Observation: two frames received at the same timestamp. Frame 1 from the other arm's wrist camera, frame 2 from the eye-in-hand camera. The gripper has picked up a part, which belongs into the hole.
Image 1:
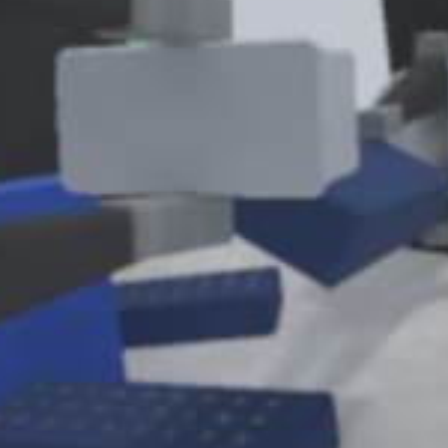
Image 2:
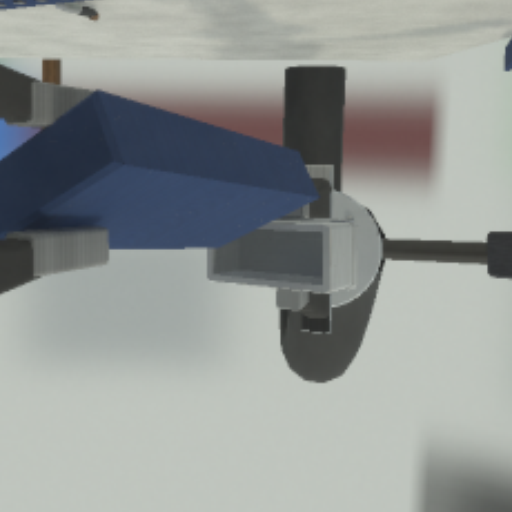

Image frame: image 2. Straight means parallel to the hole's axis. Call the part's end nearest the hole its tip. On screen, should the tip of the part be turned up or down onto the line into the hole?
up

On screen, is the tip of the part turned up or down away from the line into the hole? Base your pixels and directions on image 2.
down

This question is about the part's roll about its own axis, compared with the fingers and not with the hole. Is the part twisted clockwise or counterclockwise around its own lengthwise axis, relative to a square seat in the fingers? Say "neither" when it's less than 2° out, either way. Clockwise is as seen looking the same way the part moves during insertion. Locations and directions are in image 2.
counterclockwise

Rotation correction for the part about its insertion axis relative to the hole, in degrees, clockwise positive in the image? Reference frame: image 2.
+27

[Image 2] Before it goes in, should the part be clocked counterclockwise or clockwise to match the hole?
clockwise

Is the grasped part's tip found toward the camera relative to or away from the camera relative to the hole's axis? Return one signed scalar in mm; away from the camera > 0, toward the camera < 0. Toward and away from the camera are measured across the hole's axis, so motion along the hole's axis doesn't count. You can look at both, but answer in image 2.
-2.8

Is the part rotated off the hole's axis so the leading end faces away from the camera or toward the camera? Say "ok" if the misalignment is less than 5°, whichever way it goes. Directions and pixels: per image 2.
ok
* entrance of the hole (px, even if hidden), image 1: [239, 112]
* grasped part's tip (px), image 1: [257, 203]
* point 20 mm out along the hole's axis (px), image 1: [271, 108]
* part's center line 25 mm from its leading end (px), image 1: [294, 194]
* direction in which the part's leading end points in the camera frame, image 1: [-0.38, 0.00, -0.93]
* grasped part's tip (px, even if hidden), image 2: [258, 201]
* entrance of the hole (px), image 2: [264, 254]
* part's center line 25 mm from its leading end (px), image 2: [228, 198]
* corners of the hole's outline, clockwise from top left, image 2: [213, 226], [323, 232], [322, 285], [212, 274]
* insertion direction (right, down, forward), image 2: [0.60, 0.03, 0.80]
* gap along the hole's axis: 7.6 mm
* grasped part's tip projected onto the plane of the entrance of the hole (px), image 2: [266, 201]
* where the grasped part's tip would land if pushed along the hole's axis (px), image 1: [244, 208]
